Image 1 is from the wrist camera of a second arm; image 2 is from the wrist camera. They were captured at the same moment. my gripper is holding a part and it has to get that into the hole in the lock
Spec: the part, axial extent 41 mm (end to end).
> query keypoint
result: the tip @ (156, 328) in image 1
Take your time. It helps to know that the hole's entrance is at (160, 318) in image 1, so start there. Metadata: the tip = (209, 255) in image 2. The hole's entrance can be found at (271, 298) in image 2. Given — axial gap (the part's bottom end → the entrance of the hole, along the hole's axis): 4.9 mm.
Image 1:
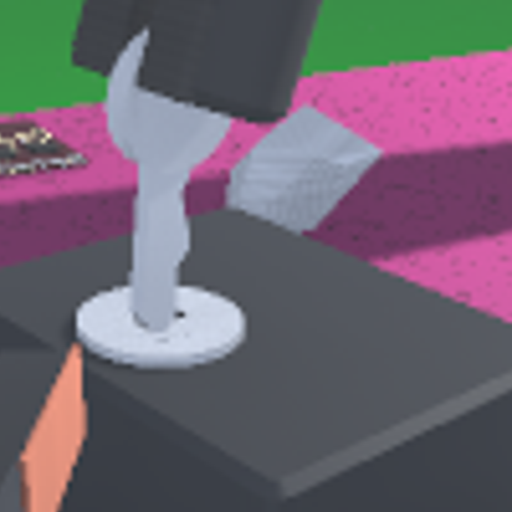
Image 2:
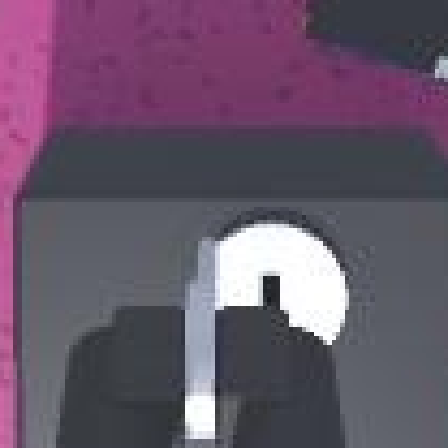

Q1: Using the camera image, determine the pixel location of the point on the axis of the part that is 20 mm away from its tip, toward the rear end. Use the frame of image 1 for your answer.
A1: (167, 186)
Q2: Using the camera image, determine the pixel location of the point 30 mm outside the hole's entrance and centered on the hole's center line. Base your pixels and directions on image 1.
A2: (165, 117)
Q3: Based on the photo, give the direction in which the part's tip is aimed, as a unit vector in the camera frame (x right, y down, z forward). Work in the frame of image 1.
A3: [-0.10, 0.92, 0.39]
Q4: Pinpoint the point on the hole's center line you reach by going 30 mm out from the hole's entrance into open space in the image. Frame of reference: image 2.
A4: (284, 392)
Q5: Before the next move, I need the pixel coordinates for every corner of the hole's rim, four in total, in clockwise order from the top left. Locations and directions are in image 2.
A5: (261, 273), (281, 273), (280, 323), (261, 323)
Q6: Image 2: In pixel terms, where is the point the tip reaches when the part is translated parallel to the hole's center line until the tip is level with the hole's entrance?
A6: (209, 243)
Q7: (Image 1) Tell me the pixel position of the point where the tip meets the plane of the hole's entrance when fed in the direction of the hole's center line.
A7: (155, 360)
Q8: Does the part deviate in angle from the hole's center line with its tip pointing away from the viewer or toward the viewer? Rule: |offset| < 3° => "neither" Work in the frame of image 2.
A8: neither
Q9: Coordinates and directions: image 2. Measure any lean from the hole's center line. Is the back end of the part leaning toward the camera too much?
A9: No
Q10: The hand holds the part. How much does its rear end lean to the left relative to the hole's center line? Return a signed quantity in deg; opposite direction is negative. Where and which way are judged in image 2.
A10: 2
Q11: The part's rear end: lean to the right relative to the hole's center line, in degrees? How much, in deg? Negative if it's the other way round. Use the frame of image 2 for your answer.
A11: -2
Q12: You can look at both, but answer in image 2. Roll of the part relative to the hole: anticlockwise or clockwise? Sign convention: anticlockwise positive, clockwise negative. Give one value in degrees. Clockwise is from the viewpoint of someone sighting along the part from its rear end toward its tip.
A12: 0
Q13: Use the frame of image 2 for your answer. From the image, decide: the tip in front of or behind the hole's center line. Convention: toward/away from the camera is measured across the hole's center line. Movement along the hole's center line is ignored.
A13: In front
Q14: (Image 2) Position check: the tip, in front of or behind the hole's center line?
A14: In front
